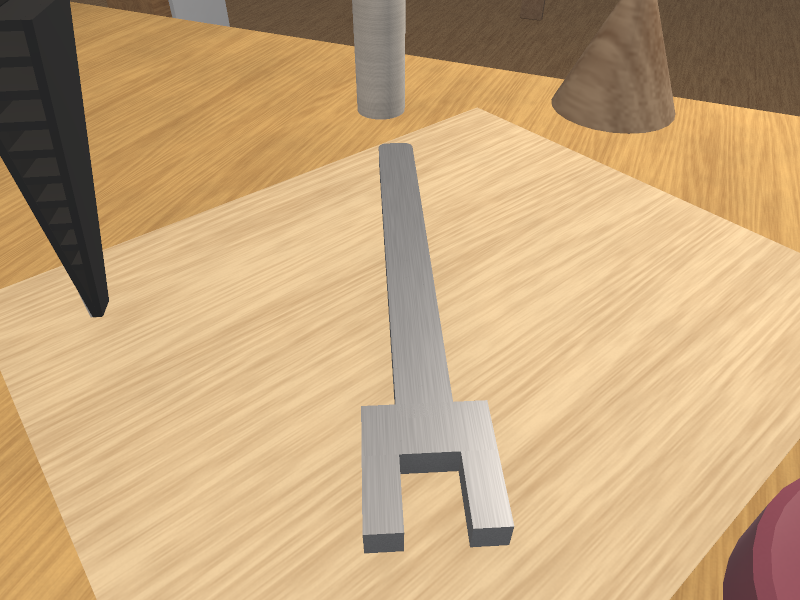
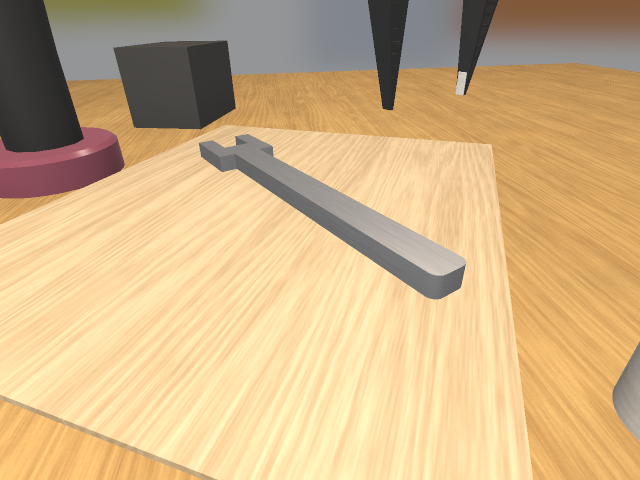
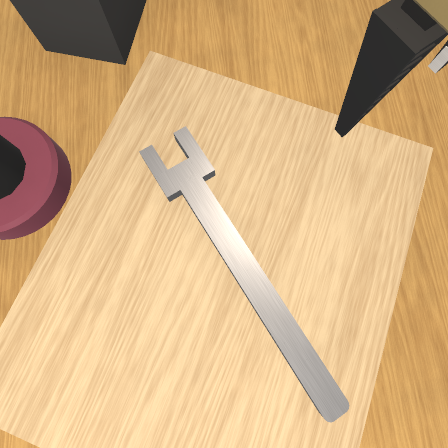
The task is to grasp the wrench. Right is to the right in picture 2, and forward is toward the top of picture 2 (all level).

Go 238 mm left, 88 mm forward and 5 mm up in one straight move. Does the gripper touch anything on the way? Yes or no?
Yes
